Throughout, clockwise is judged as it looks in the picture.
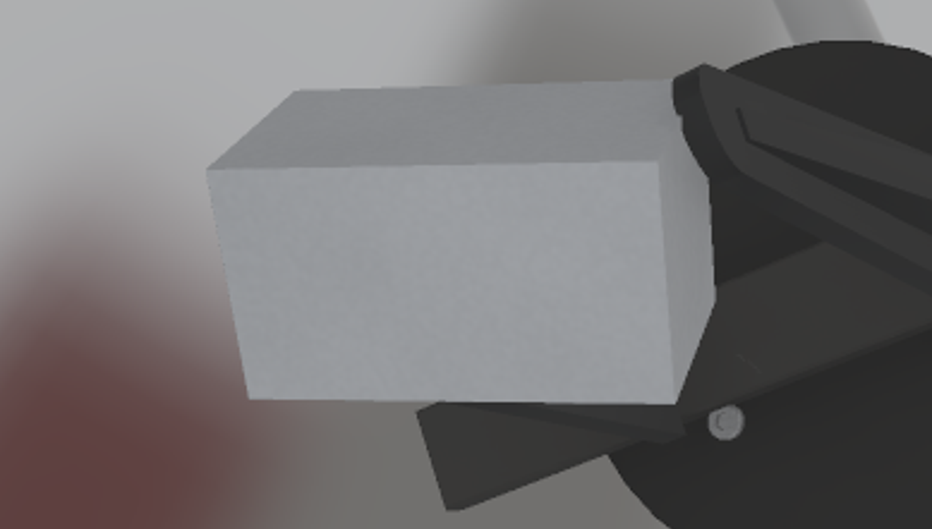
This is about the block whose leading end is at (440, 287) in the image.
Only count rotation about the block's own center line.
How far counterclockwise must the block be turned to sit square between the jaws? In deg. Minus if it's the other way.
23
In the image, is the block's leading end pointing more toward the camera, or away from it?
Toward
